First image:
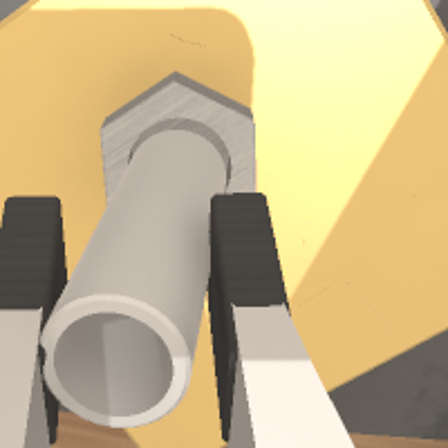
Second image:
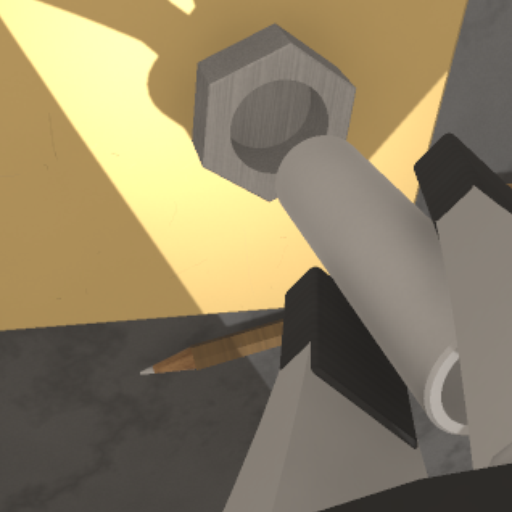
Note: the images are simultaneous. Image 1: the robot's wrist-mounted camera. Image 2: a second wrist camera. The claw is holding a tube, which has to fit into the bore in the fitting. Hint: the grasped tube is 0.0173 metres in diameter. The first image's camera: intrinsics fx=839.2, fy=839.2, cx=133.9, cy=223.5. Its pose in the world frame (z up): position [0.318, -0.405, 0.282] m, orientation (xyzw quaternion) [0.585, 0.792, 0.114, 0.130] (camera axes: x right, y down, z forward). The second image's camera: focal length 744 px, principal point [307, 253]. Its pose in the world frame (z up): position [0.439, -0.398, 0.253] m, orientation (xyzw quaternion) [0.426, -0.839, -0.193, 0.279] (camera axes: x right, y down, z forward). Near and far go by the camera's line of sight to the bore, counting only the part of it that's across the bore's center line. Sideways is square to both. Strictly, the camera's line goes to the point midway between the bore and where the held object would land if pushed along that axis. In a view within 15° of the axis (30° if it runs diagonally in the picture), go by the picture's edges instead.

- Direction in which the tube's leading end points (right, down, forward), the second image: [-0.32, -0.47, 0.83]
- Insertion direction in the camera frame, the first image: [0.07, -0.33, 0.94]
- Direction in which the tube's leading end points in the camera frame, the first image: [0.16, -0.39, 0.91]
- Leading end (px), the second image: [320, 179]
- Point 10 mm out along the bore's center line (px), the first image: [177, 183]
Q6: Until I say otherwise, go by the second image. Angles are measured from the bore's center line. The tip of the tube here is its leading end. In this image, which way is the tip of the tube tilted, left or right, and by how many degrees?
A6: Left, 4 degrees
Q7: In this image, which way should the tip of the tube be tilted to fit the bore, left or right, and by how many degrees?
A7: Right, 4 degrees
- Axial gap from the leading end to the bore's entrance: 18 mm
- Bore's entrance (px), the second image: [280, 128]
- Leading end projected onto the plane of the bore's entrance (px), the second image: [292, 137]
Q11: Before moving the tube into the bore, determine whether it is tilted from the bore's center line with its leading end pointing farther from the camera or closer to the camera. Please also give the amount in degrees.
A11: 5 degrees farther
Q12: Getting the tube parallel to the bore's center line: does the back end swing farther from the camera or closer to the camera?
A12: Farther
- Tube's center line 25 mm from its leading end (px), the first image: [158, 233]
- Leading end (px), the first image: [177, 176]
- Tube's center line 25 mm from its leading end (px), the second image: [372, 240]
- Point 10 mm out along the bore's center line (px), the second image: [294, 150]
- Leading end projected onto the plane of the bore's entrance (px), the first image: [179, 151]
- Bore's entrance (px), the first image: [179, 169]
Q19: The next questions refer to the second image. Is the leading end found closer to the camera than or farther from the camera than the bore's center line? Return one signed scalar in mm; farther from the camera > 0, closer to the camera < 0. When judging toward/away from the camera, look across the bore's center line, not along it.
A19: +3
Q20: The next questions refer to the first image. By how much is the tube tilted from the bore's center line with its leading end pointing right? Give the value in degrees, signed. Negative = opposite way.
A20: +5
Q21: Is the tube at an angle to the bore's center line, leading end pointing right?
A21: Yes
